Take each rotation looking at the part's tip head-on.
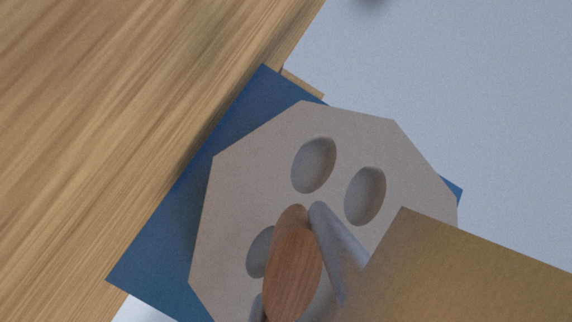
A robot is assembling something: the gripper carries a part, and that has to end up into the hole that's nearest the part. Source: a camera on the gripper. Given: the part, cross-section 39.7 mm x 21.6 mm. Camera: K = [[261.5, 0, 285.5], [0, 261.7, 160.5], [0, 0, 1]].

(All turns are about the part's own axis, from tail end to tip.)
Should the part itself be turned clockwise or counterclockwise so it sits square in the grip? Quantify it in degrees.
13° counterclockwise
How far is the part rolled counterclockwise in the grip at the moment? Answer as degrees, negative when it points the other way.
-13
